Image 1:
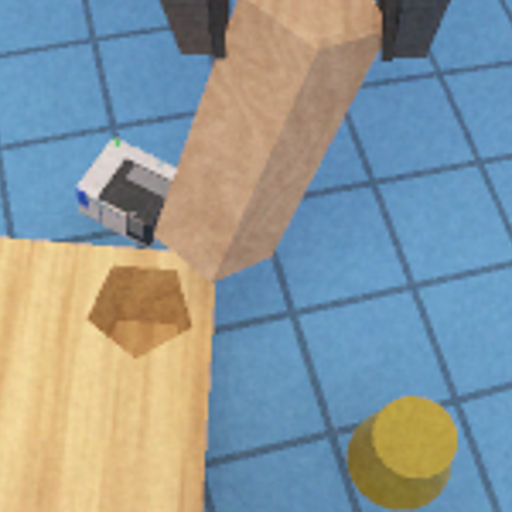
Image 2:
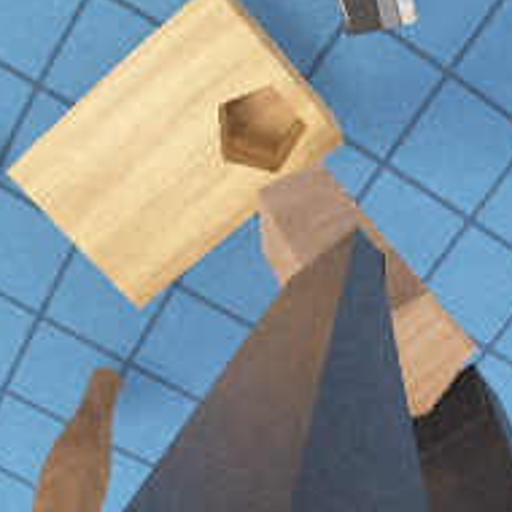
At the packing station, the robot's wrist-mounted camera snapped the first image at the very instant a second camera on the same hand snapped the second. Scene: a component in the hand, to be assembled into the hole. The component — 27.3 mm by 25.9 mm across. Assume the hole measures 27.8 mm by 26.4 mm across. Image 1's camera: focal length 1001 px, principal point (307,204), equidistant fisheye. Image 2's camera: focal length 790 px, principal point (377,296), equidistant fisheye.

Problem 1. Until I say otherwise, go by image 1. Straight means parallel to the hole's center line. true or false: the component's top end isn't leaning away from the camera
false
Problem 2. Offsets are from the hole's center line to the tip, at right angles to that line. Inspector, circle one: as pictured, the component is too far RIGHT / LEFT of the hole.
Right
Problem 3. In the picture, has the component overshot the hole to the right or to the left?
It has overshot to the right.
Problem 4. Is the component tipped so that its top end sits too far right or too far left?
right
